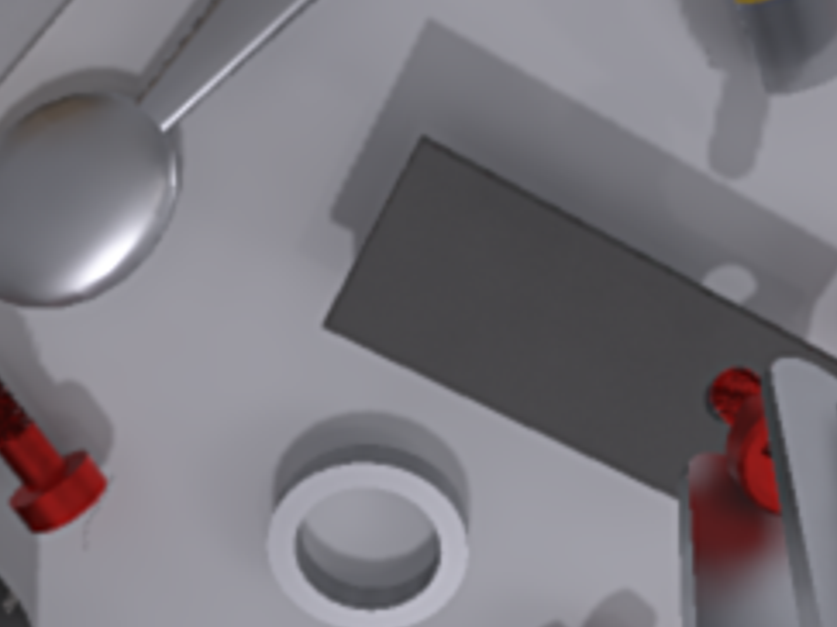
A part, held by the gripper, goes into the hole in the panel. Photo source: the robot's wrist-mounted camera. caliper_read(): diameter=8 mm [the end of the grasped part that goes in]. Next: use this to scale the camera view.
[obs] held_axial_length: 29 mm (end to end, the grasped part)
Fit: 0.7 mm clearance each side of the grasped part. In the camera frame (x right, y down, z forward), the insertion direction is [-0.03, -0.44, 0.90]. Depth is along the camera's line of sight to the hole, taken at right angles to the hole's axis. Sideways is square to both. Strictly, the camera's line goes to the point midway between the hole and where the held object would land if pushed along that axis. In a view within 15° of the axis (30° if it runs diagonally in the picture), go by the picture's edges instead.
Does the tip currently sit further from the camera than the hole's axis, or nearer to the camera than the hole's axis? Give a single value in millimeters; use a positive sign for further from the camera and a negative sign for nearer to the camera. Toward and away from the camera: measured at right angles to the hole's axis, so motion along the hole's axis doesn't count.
-8

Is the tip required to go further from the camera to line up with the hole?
yes

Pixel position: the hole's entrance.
(733, 397)

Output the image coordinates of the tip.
(735, 390)

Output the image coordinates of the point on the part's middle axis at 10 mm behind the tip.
(755, 413)

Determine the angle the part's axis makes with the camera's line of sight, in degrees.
24 deg

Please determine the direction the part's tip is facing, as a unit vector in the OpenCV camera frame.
[-0.13, -0.32, 0.94]

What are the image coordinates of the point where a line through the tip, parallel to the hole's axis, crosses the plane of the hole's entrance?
(721, 354)

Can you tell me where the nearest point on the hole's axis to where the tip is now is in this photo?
(747, 436)
